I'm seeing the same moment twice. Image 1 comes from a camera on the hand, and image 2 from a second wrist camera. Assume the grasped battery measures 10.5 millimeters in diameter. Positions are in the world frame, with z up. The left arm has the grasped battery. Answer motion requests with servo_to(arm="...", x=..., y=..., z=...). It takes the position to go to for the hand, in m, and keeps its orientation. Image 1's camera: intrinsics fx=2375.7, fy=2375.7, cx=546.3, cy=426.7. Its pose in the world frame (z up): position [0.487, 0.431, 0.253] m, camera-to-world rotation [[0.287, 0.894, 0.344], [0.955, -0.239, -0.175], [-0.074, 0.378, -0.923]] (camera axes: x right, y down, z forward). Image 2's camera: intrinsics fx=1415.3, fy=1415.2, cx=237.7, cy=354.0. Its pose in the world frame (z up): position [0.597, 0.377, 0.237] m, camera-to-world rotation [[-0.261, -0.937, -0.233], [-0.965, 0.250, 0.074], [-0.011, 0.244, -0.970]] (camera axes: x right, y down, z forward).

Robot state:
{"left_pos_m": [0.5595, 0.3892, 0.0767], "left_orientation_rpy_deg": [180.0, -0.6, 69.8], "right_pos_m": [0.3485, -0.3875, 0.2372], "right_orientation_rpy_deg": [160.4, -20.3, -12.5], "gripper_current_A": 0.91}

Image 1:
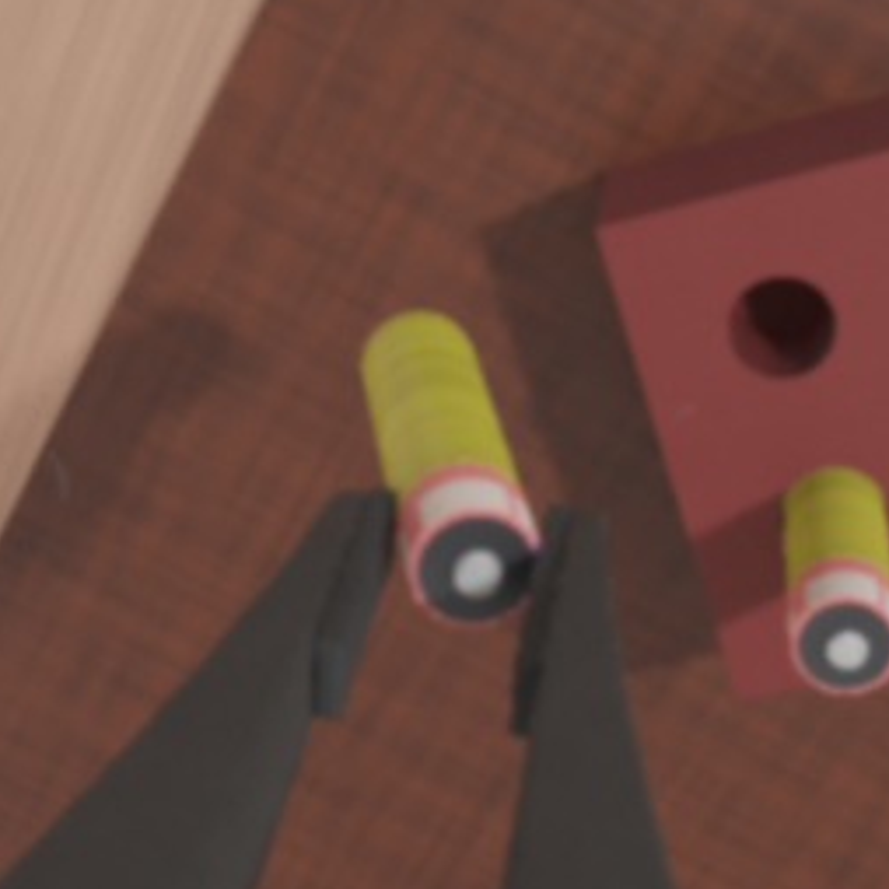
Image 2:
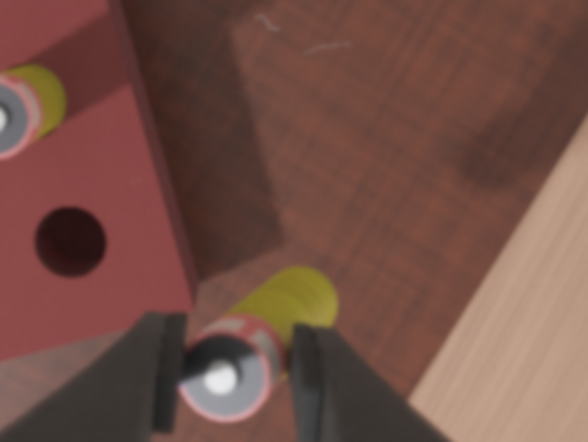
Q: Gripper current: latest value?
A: 0.91 A
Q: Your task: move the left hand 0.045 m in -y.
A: servo_to(arm="left", x=0.5595, y=0.3442, z=0.0767)
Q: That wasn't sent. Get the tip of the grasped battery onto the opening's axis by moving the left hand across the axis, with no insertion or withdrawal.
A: servo_to(arm="left", x=0.5731, y=0.4215, z=0.0767)
